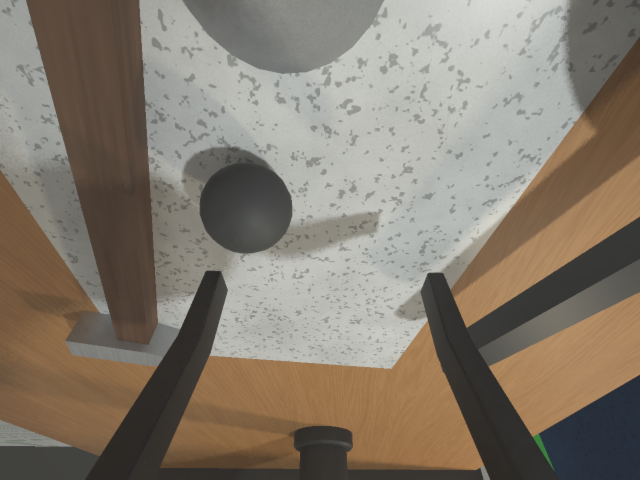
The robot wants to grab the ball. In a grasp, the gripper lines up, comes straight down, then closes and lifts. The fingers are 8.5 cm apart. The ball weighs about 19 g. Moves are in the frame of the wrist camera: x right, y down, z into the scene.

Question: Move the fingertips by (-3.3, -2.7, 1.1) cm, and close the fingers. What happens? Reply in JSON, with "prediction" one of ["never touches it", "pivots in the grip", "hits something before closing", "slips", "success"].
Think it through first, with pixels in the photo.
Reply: Open fingertips: (162, 220) and (344, 221)
Their height above the table: 1.7 cm
Way in: clear.
The fingers overlap it by 2.2 cm from their tips.
Width at the pads: 3.8 cm
Once gripped, the pads press on it about 10° from head-on.
Weight: about 19 g
Center of mass: (247, 208), 1.0 cm horizontally from the middle of where it's gripped
The pads can hold that.
Answer: {"prediction": "success"}
